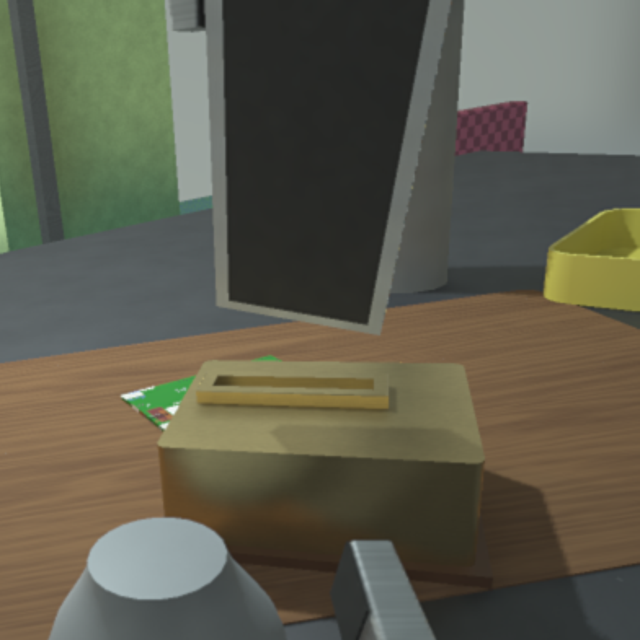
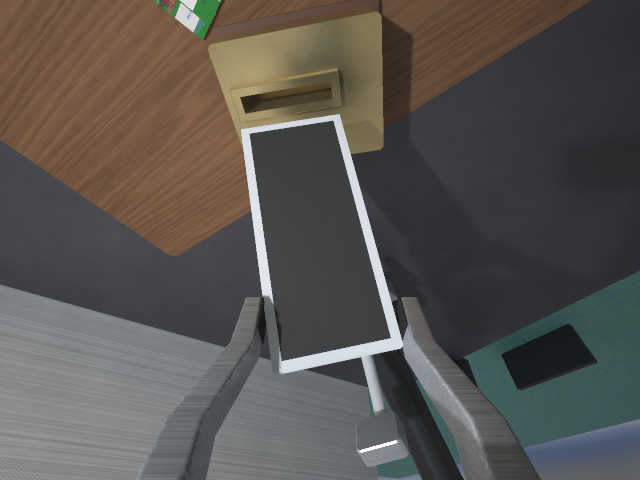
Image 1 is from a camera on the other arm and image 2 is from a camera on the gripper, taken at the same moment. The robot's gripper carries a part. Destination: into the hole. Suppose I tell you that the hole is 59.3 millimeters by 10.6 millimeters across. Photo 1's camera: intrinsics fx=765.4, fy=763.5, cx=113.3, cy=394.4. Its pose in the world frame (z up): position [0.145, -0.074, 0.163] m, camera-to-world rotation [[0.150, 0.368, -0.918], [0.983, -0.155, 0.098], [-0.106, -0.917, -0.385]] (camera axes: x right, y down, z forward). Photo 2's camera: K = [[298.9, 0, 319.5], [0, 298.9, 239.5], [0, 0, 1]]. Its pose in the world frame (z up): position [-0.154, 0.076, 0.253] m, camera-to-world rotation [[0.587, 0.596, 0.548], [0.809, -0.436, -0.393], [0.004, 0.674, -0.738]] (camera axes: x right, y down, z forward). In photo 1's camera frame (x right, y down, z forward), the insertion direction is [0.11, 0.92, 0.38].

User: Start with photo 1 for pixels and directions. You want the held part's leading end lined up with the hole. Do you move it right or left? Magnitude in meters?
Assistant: left, 0.0028 m
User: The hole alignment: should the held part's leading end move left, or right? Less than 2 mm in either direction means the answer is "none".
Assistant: left
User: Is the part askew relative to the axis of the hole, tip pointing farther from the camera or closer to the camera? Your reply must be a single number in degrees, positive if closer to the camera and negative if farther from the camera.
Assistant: -29
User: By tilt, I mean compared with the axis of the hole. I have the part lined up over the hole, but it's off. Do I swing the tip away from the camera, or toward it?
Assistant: Toward the camera.
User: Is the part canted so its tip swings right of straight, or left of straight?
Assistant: Left
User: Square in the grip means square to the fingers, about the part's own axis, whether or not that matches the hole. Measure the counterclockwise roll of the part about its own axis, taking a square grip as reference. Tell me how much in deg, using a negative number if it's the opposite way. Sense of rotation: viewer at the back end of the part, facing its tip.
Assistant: 0
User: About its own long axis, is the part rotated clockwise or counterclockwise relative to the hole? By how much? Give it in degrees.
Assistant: clockwise, 6°
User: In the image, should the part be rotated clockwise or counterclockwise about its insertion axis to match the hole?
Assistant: counterclockwise
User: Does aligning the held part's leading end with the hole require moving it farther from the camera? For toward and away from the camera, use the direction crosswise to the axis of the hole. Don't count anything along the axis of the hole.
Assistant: yes
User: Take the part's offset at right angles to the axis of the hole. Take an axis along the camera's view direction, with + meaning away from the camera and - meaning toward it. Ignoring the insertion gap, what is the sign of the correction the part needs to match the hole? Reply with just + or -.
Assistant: +
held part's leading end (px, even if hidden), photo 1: [298, 313]
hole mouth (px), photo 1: [291, 382]
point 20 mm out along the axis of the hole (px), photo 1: [290, 332]
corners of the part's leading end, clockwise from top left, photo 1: [225, 294], [380, 320], [376, 334], [220, 306]
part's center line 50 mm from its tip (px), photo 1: [307, 201]
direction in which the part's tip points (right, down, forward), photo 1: [0.13, 0.60, 0.79]
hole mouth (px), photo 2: [286, 98]
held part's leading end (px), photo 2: [291, 125]
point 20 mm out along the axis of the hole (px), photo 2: [283, 108]
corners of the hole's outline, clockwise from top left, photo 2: [239, 97], [330, 81], [332, 98], [245, 113]
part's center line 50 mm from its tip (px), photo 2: [306, 199]
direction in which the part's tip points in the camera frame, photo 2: [-0.19, -0.92, 0.34]
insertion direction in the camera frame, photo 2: [0.00, -0.67, 0.74]
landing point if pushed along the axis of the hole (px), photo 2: [294, 108]
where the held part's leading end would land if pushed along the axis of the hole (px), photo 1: [299, 389]
